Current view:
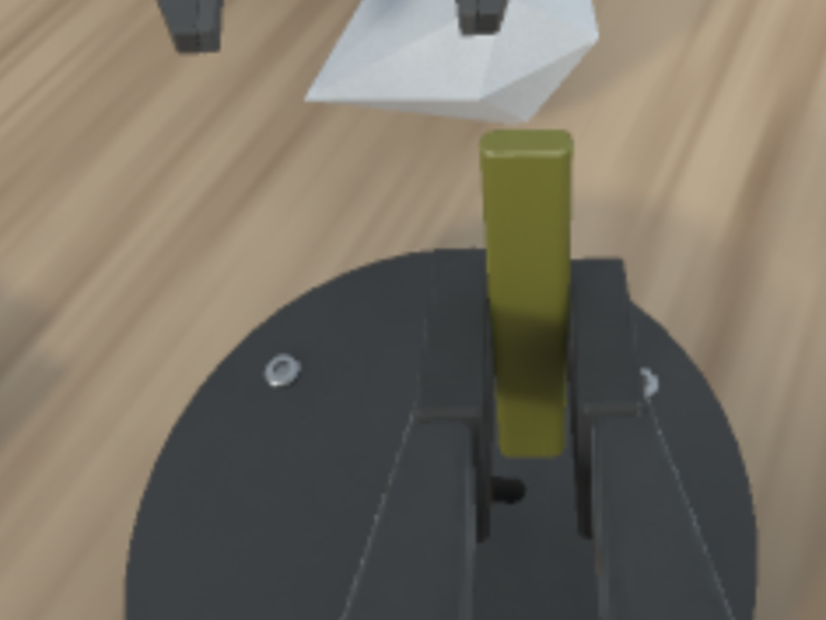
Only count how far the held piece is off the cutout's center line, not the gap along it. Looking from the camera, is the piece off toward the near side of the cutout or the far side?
Far side
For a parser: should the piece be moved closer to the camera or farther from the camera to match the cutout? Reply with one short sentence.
It should be moved closer to the camera.
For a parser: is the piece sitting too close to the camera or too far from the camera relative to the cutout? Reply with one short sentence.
It is too far from the camera.
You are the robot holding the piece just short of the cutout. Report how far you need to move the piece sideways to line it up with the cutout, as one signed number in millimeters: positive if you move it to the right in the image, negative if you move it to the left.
-5 mm
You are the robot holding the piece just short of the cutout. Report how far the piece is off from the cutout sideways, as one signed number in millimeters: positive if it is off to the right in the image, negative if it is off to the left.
+5 mm
